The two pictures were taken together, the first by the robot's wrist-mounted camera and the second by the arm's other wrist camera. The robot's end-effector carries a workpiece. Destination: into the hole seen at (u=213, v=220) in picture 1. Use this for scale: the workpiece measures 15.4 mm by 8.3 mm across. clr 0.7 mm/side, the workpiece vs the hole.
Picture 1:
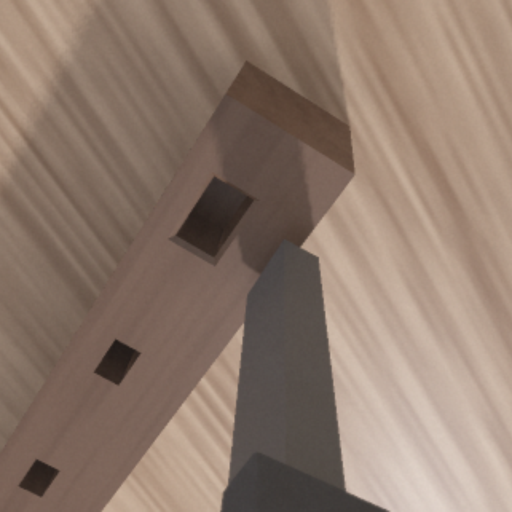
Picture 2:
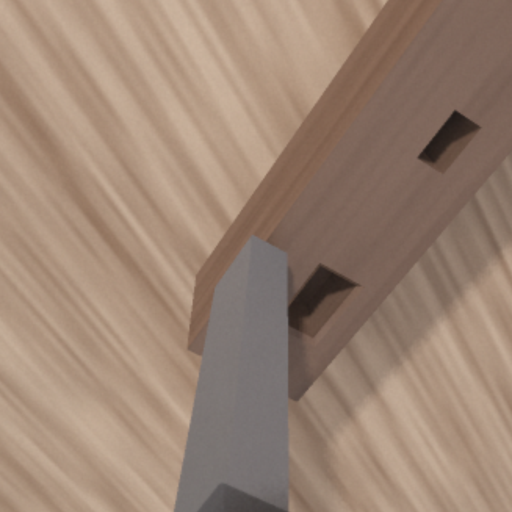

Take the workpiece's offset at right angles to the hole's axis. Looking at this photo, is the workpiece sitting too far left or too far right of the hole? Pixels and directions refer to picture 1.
It's sitting too far right.

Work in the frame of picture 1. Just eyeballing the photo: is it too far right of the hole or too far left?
It's too far right.

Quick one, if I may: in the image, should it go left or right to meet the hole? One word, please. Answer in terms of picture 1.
left

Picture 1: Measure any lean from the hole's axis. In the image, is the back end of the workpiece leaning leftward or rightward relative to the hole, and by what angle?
Rightward, 4°

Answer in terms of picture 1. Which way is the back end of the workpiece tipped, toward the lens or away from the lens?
Toward the lens

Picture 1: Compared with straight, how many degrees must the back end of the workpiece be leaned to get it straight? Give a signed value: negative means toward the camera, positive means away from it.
+3°

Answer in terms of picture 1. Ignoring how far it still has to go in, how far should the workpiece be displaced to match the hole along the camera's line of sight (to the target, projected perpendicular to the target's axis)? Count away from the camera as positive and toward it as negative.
-7 mm

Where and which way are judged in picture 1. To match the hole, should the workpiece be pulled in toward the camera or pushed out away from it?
Pulled in

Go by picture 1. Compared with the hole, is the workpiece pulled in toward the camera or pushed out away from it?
Pushed out
